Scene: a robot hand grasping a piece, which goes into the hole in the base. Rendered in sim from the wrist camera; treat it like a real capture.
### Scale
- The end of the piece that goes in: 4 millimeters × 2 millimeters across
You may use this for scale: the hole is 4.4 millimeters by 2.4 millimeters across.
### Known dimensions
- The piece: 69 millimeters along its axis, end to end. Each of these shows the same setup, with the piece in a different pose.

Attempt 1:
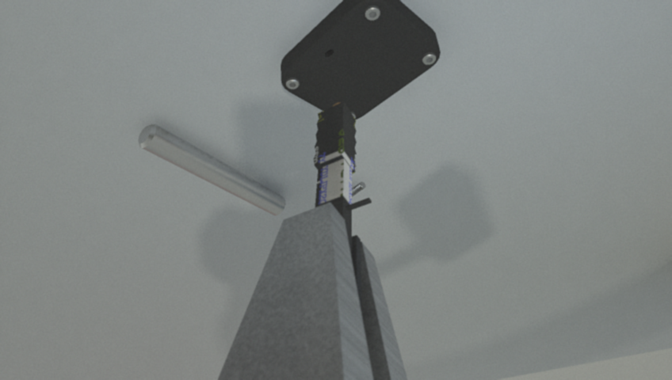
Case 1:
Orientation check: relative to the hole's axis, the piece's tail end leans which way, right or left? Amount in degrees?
Left, 4°
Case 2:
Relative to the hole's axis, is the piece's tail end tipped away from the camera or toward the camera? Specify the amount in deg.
Toward, 15°
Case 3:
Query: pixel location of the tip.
(337, 105)
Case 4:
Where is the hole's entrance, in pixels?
(329, 53)

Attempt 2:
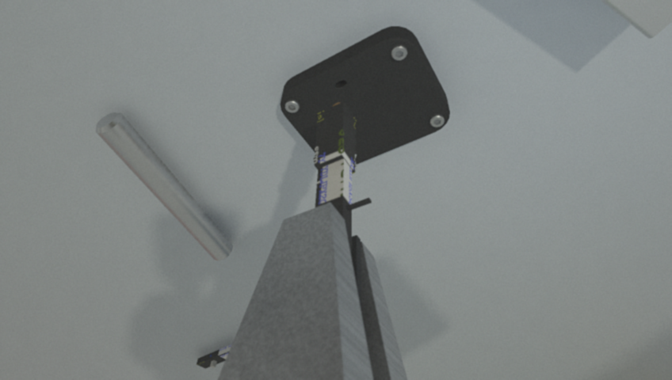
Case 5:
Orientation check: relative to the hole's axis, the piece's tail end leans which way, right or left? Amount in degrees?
Right, 1°
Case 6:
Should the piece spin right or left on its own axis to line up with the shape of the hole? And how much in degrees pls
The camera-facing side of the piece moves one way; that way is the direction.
Left, 2°
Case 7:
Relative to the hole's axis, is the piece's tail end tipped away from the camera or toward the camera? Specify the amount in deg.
Toward, 2°
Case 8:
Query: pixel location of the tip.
(337, 105)
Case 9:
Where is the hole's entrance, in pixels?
(340, 84)

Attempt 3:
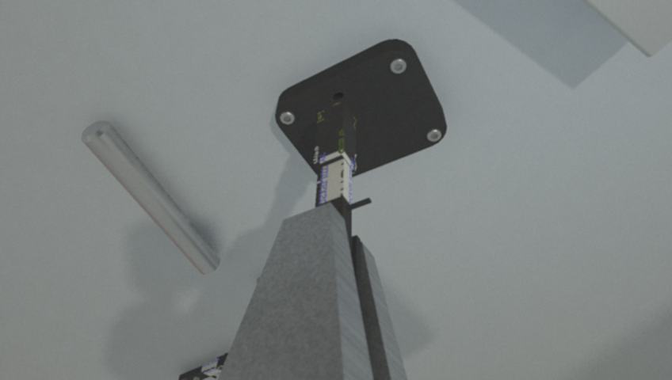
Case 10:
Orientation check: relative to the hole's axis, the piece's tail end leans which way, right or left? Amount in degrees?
0°
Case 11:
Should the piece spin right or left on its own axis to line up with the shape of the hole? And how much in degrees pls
0°
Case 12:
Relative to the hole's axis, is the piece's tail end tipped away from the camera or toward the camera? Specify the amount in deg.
0°
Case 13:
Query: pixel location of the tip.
(337, 105)
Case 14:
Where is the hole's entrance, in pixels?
(337, 96)

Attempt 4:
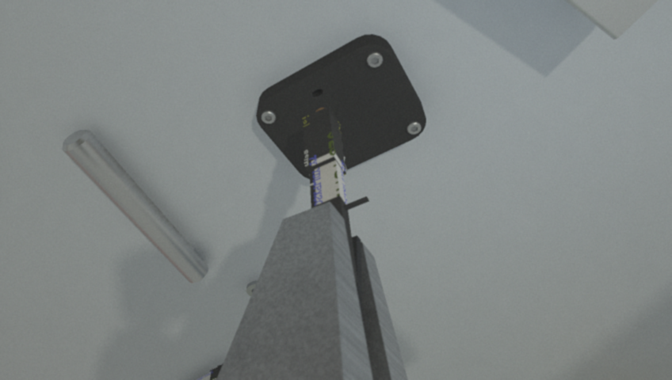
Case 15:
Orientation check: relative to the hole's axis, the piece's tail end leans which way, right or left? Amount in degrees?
Right, 3°
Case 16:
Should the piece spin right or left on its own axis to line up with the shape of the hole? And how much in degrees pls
Left, 4°
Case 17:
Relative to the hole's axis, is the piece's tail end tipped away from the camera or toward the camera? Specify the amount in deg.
0°
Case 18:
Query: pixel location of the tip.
(320, 110)
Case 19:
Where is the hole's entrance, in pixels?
(317, 93)

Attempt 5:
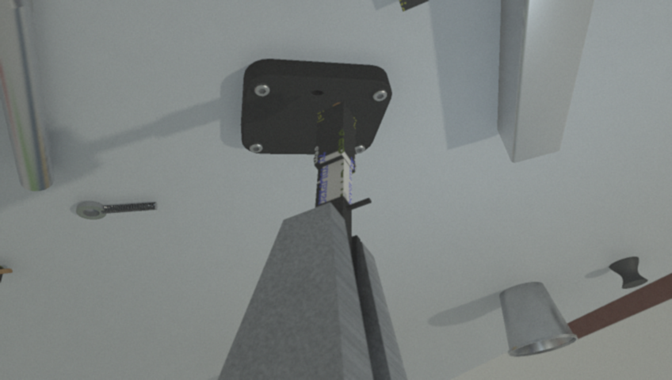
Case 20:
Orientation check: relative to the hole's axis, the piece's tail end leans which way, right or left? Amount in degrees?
Left, 8°
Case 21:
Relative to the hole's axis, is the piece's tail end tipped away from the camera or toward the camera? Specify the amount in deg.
Toward, 14°
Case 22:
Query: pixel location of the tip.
(337, 105)
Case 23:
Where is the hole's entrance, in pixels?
(317, 93)

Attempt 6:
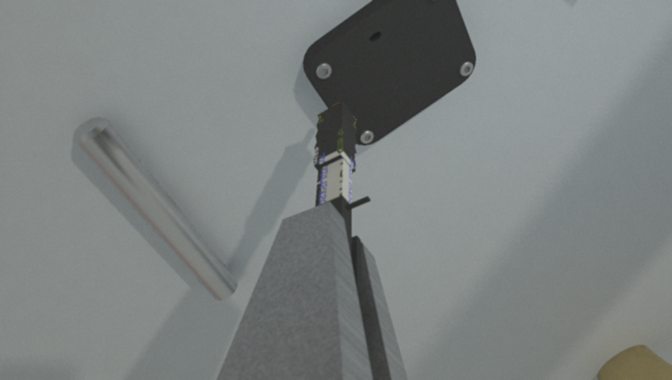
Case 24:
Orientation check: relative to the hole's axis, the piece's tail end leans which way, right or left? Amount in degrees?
Left, 19°
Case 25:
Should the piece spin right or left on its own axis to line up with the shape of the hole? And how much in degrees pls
Right, 3°
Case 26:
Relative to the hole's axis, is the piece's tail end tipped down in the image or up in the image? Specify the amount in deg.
Down, 7°
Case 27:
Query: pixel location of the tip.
(337, 105)
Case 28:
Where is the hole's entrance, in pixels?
(375, 37)

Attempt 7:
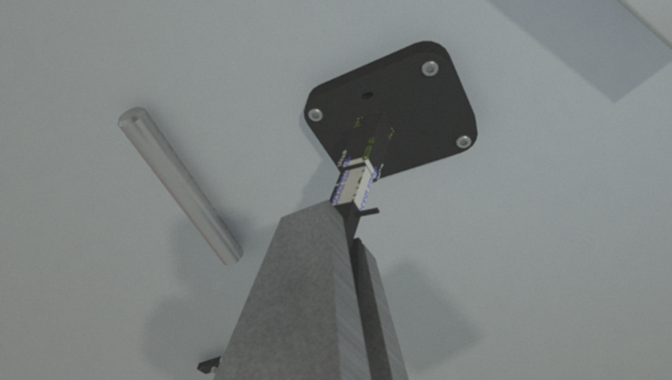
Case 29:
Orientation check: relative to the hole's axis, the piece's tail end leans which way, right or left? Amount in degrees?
Left, 8°
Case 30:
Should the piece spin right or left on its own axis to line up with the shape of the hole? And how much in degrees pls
Left, 1°
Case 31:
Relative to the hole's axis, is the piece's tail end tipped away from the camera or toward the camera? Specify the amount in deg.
0°
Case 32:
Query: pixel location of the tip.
(379, 114)
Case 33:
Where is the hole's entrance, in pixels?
(367, 96)

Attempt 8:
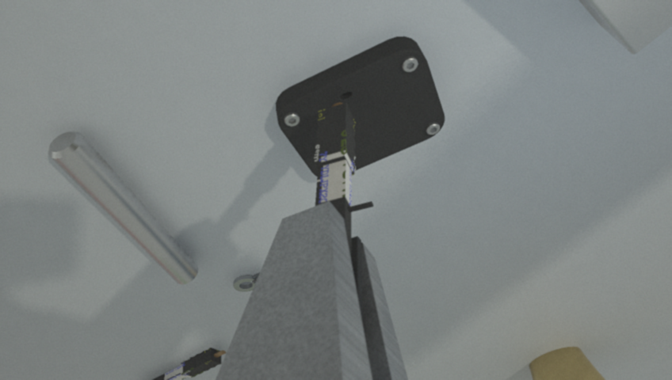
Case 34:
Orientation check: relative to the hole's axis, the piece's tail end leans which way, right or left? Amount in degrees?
Left, 11°
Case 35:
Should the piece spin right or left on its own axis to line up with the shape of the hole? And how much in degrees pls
Left, 2°
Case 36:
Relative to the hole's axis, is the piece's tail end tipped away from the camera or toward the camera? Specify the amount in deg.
Toward, 7°
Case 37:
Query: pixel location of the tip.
(337, 105)
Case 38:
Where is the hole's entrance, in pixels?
(345, 96)
